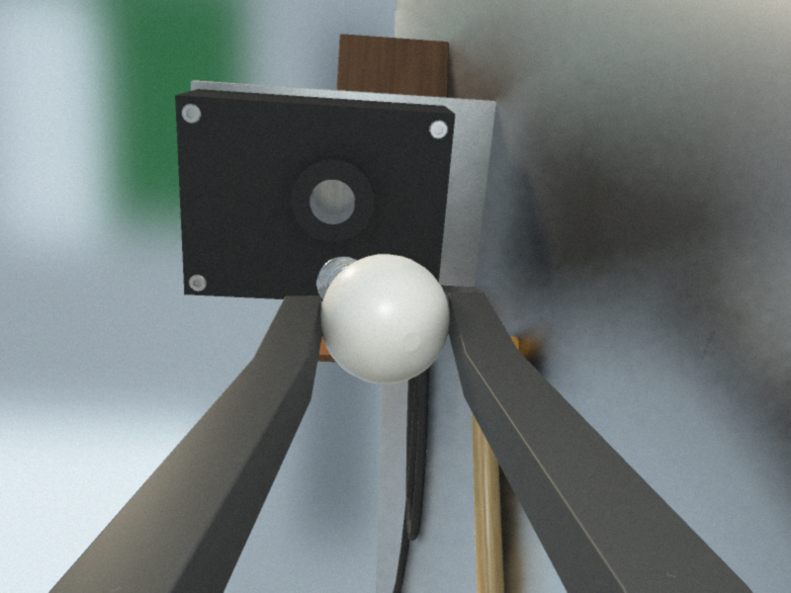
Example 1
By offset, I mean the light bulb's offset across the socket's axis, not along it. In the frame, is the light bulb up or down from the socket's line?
It's down from the line in the frame.
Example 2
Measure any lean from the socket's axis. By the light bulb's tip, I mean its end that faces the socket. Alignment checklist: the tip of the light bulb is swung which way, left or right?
left
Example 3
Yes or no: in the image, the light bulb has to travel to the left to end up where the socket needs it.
Yes
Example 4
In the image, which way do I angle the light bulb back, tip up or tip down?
Tip up
